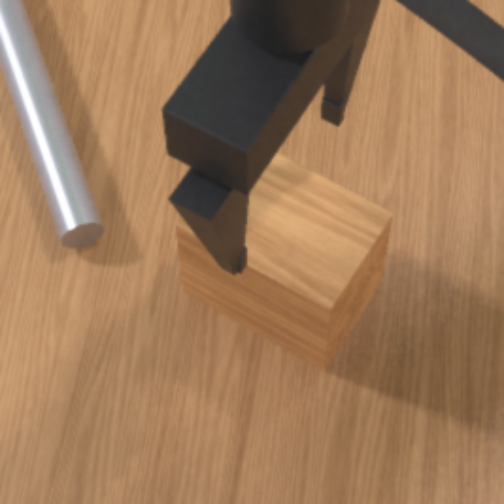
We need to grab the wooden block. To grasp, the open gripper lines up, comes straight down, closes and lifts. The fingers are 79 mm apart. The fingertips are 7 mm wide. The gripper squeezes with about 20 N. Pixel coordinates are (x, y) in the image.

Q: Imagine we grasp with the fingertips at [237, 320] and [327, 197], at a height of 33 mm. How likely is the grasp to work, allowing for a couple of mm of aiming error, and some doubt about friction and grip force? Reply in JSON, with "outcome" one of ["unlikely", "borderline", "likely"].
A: {"outcome": "likely"}
